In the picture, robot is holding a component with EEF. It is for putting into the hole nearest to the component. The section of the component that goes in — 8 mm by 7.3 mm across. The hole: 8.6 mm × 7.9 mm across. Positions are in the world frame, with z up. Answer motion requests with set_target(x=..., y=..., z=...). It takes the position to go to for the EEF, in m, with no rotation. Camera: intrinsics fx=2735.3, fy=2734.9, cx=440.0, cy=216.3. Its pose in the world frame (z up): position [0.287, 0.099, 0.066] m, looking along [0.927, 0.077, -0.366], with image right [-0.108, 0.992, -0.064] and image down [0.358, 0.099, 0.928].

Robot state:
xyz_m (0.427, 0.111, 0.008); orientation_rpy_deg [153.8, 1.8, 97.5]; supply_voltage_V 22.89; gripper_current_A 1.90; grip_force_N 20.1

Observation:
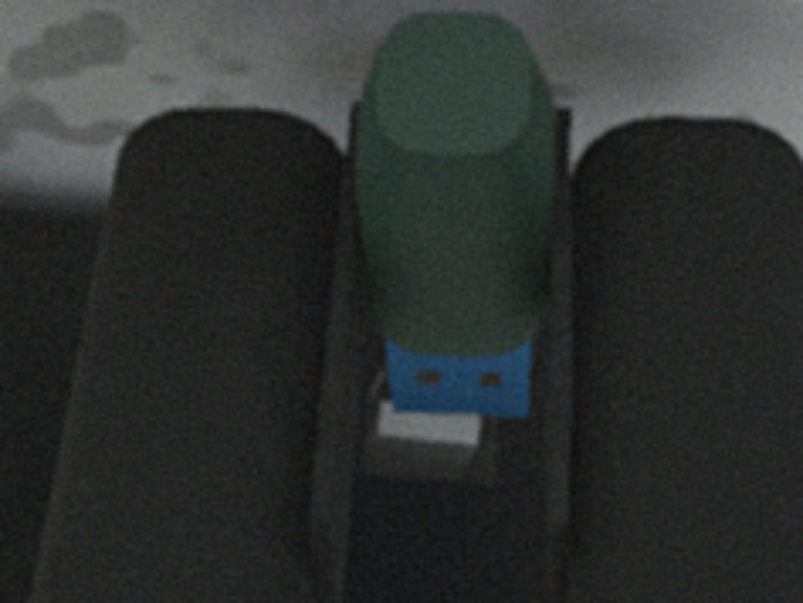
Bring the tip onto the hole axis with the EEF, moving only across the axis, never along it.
set_target(x=0.427, y=0.111, z=0.008)
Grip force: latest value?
20.1 N
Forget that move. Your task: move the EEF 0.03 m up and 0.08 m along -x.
set_target(x=0.347, y=0.111, z=0.038)
